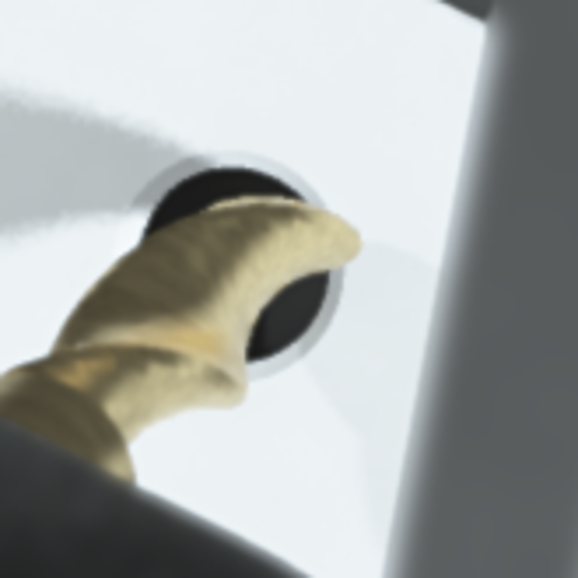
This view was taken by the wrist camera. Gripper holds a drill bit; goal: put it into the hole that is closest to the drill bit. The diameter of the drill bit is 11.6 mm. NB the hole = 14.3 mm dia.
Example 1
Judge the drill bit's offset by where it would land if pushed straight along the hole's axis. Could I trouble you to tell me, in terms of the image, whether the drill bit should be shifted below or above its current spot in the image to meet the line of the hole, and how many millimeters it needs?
Below, 4 mm
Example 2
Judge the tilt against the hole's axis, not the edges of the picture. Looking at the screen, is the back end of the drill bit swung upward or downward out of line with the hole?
downward
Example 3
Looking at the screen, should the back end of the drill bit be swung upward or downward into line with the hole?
upward
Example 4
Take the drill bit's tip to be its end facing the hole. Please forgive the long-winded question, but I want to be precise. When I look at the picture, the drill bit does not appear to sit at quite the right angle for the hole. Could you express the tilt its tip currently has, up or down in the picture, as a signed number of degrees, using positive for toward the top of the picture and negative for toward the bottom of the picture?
+10°
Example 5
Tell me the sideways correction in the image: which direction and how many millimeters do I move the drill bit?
Left, 6 mm
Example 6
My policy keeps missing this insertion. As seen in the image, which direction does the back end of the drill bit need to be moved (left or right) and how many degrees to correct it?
Right, 2 degrees
